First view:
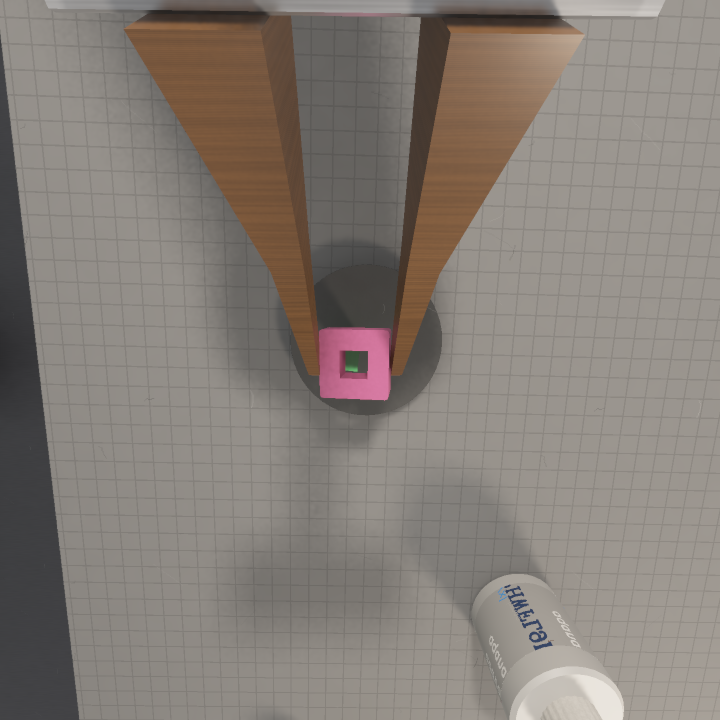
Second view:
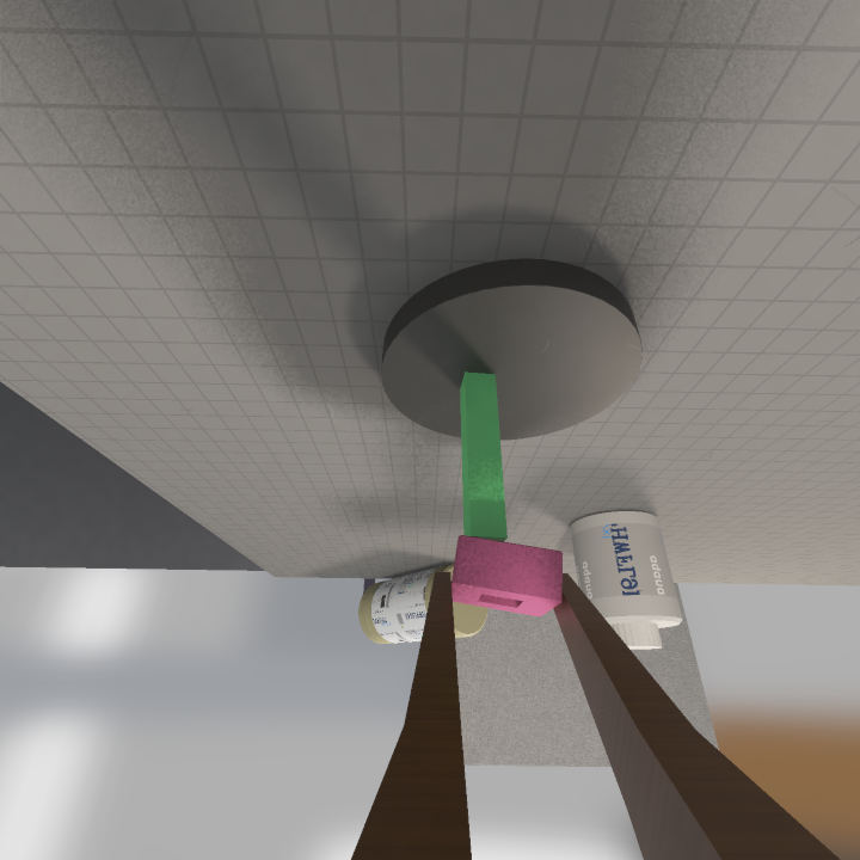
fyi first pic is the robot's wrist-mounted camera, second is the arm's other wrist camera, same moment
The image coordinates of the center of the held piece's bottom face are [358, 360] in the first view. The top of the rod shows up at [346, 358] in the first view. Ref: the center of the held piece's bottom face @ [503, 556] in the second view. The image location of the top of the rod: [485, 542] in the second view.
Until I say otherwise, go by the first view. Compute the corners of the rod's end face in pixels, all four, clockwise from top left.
[335, 345], [359, 347], [357, 371], [333, 369]

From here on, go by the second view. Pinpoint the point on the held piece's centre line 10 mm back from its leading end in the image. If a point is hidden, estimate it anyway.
[500, 595]

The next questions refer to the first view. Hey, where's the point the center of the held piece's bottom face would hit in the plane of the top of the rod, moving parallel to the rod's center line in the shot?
[358, 358]

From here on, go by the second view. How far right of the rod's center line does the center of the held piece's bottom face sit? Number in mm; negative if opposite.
4.6

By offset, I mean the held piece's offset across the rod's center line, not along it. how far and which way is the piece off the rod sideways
4.6 mm right

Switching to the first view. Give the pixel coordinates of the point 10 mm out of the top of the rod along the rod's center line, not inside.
[345, 362]

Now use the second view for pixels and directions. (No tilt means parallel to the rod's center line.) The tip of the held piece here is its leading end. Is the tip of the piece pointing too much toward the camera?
No

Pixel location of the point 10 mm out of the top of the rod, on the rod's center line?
[487, 581]

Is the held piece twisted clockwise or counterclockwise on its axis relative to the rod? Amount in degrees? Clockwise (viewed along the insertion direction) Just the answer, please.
Counterclockwise, 6°

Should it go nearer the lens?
Yes

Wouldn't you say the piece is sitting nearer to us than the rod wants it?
No

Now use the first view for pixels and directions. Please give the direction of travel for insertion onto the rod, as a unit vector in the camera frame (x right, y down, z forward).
[-0.01, -0.16, 0.99]

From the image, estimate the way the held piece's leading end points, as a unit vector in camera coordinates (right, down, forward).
[0.14, -0.15, 0.98]

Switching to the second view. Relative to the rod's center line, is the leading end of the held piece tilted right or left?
Right

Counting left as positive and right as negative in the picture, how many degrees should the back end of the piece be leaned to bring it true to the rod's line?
-9°

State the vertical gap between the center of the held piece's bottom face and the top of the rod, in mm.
3.6 mm

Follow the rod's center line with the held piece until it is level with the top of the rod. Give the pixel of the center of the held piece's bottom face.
[502, 542]

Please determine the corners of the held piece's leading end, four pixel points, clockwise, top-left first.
[458, 534], [564, 551], [541, 574], [454, 559]

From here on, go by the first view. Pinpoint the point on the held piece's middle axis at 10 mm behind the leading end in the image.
[354, 364]

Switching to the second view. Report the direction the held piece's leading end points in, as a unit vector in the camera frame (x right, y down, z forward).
[0.17, -0.85, 0.49]

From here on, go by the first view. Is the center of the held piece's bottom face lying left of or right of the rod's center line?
Right

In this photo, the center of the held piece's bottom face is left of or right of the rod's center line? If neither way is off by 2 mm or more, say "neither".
Right
